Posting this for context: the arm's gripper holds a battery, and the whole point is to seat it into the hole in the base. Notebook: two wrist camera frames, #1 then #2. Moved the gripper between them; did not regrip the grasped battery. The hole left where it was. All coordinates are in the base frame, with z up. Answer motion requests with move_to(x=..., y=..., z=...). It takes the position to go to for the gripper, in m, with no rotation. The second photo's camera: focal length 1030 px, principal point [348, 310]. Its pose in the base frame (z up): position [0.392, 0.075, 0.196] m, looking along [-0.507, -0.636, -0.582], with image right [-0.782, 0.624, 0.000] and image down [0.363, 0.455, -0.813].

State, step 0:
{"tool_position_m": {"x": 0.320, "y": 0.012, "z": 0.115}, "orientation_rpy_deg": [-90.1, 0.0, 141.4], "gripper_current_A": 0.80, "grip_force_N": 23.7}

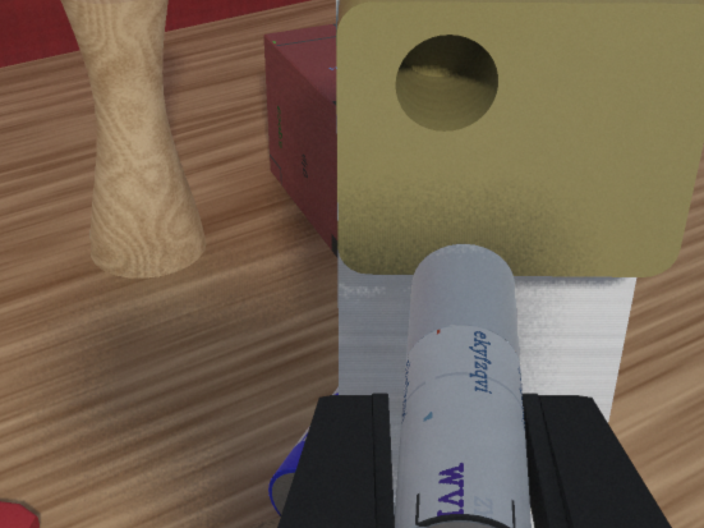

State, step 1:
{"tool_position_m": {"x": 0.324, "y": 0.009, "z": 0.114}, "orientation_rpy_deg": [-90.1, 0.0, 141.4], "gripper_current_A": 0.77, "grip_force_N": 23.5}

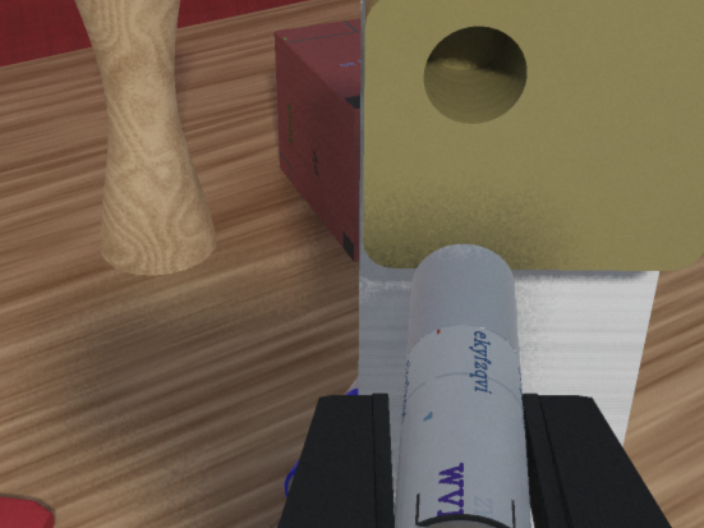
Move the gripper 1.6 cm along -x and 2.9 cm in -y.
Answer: move_to(x=0.308, y=-0.020, z=0.114)

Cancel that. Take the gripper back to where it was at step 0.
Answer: move_to(x=0.320, y=0.012, z=0.115)
